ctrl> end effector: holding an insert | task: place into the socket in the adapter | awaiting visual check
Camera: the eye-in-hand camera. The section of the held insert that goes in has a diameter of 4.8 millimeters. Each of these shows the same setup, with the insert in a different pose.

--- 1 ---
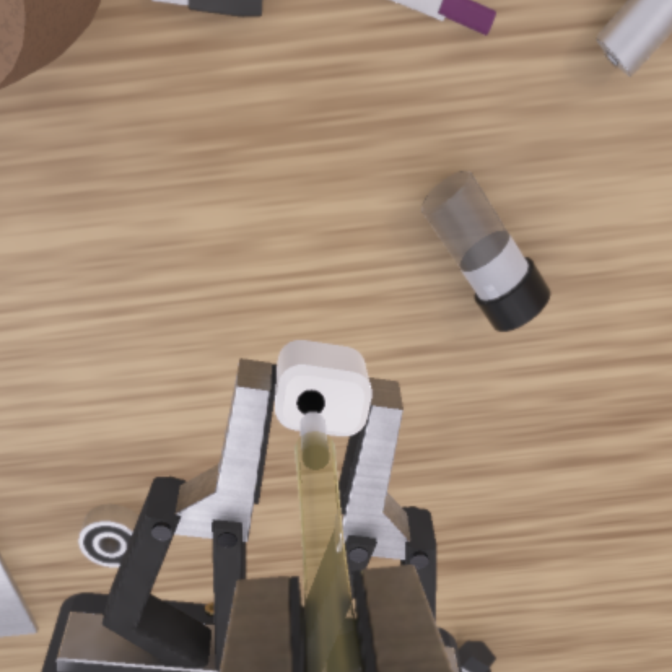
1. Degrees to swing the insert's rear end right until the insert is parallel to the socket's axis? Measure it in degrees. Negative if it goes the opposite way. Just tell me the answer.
0.0
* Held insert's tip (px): [312, 423]
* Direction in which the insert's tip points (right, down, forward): [-0.07, -0.55, 0.83]

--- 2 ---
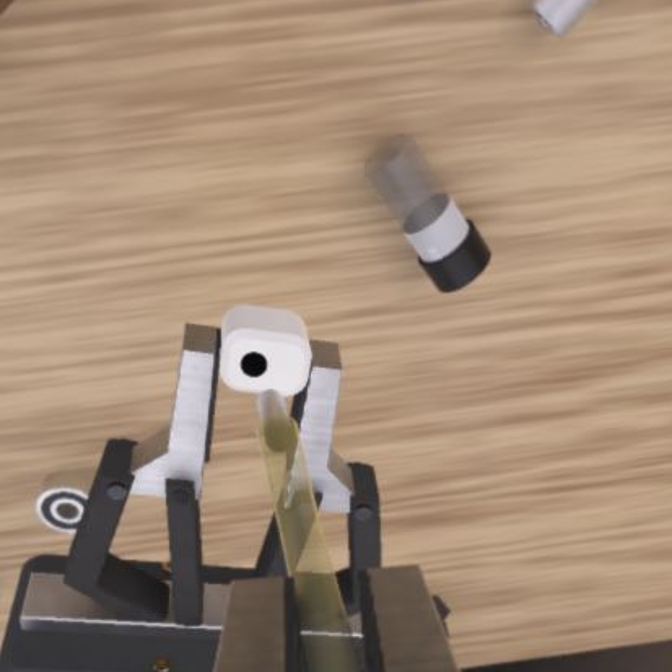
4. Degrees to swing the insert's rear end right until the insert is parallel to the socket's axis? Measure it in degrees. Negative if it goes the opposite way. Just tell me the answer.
-3.4
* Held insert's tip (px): [270, 400]
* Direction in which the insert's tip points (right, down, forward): [-0.19, -0.62, 0.76]

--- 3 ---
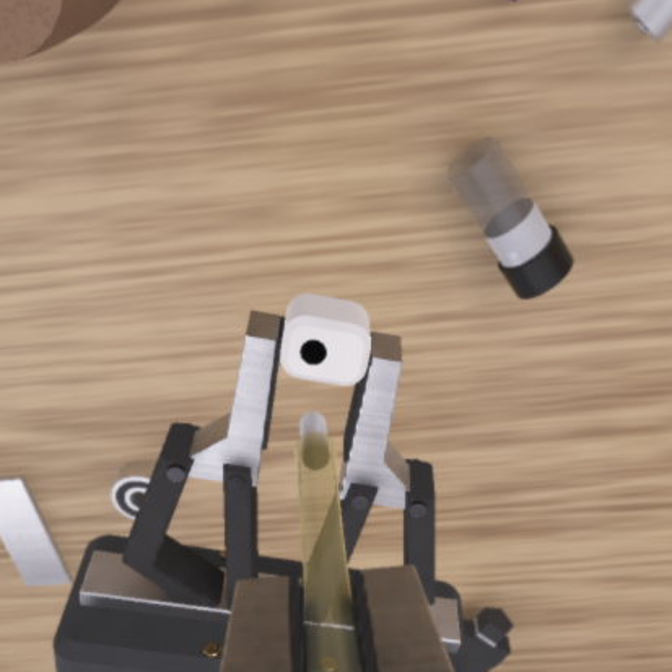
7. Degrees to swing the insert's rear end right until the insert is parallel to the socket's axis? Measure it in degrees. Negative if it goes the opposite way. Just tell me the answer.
-3.3
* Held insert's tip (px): [312, 423]
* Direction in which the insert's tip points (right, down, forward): [-0.07, -0.55, 0.83]

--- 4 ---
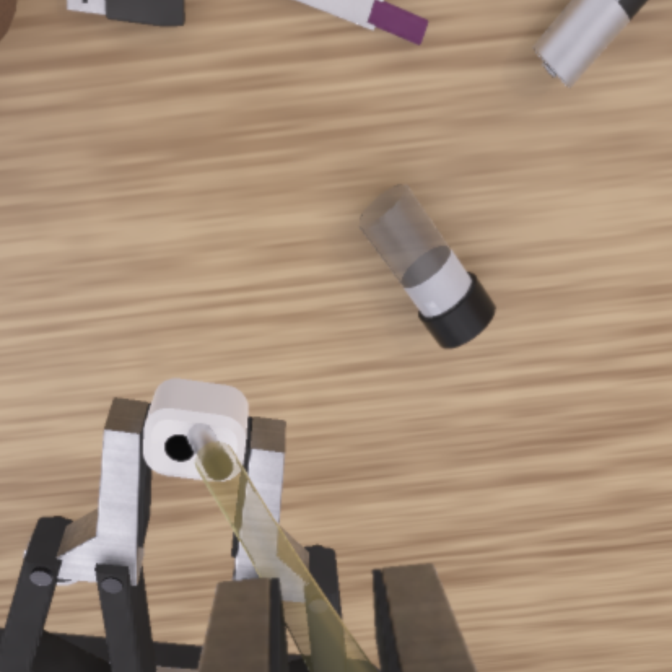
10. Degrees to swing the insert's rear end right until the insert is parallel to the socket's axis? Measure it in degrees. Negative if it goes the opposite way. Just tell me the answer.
-17.5
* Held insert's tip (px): [199, 434]
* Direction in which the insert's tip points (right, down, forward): [-0.38, -0.51, 0.77]

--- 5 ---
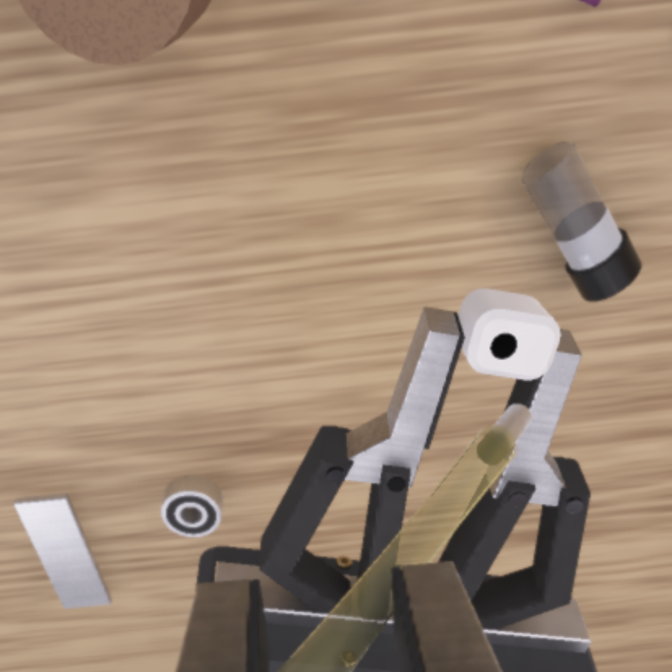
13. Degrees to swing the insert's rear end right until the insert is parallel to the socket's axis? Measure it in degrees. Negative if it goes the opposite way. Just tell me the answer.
33.5
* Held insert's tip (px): [519, 415]
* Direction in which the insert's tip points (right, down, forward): [0.49, -0.54, 0.68]

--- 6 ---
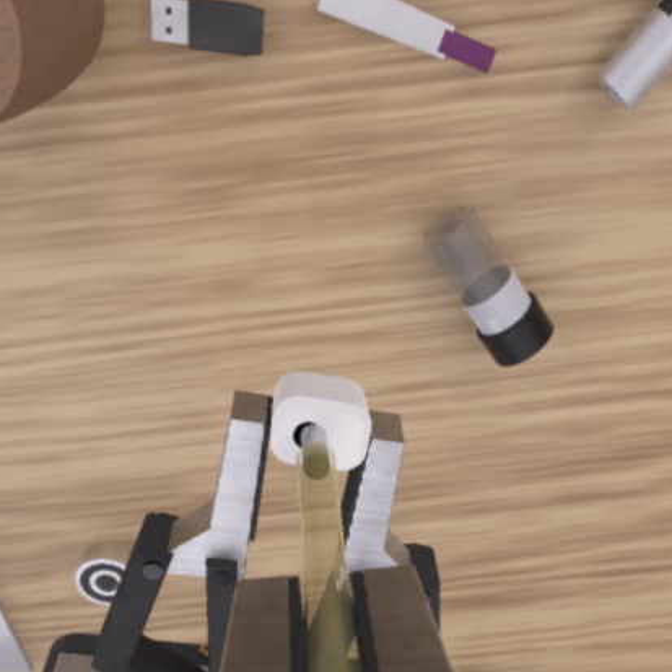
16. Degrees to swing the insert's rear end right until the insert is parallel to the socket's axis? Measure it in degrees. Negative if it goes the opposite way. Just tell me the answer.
0.0
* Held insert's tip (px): [313, 435]
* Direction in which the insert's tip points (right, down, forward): [-0.07, -0.51, 0.86]

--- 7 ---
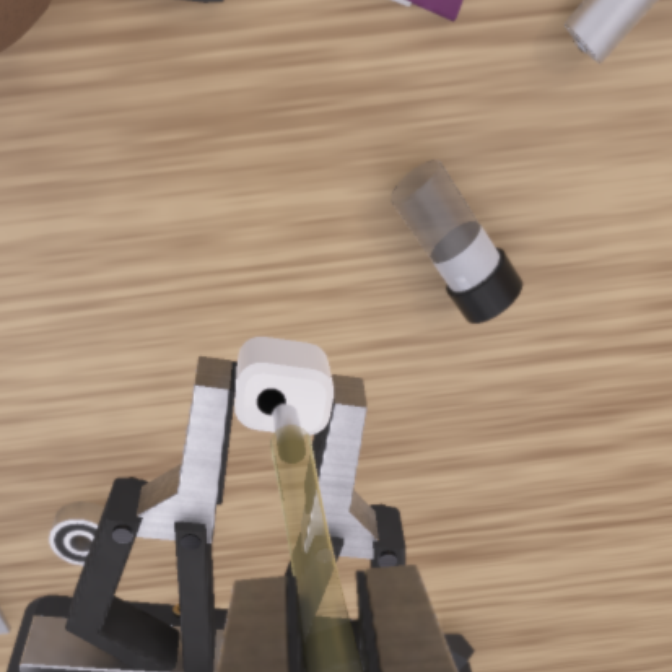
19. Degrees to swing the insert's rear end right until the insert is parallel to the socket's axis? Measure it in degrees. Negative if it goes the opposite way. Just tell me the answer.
-2.8
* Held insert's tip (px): [285, 415]
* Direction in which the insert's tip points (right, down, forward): [-0.15, -0.58, 0.80]

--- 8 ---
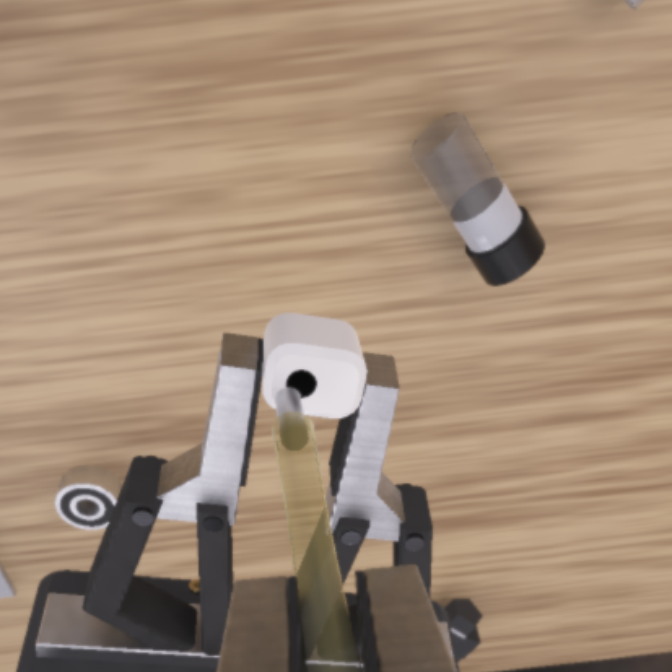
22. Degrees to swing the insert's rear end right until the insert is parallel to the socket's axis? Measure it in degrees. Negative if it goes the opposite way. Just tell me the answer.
-2.3
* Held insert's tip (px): [287, 398]
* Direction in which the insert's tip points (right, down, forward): [-0.14, -0.63, 0.77]
